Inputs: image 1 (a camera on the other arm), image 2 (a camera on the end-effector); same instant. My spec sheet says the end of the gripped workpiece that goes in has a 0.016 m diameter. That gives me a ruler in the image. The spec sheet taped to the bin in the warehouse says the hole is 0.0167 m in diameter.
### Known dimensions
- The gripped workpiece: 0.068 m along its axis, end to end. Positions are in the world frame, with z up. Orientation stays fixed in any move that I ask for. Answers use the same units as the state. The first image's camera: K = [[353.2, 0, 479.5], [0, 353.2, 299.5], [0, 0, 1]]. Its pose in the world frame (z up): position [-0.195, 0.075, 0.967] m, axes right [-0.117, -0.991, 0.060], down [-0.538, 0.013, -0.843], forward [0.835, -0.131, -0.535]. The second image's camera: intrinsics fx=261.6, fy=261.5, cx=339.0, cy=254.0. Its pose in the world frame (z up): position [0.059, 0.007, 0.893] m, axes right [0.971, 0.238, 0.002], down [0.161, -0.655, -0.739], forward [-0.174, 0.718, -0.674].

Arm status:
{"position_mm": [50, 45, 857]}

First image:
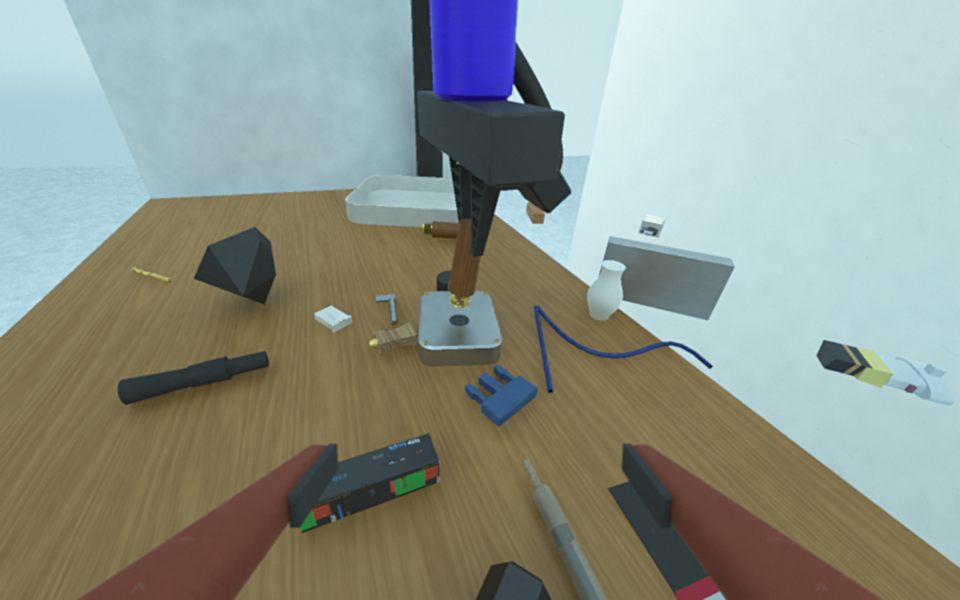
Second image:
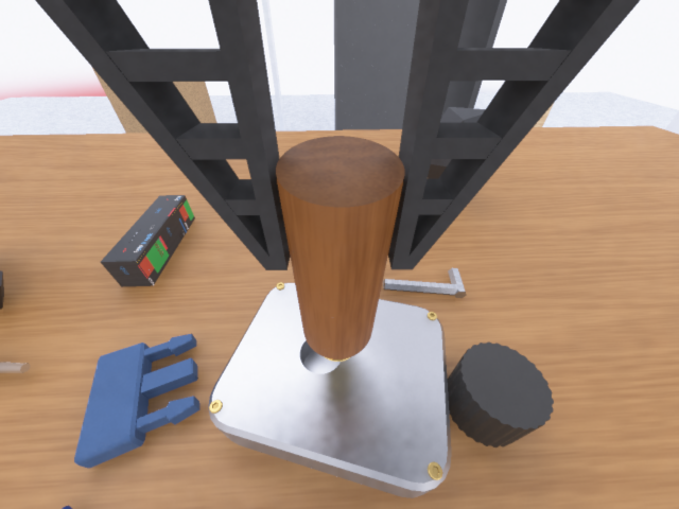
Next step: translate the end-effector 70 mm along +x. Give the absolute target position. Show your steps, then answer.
Now at [50, 45, 857]
Move by [70, 0, 0]
x: 50 + 70 = 120
y: 45 + 0 = 45
z: 857 + 0 = 857
Answer: [120, 45, 857]
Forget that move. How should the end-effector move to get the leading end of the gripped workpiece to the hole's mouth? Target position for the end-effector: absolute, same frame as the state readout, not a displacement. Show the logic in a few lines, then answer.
Now at [50, 45, 857]
Move by [-7, 0, -12]
x: 50 - 7 = 43
y: 45 + 0 = 45
z: 857 - 12 = 845
Answer: [43, 45, 845]
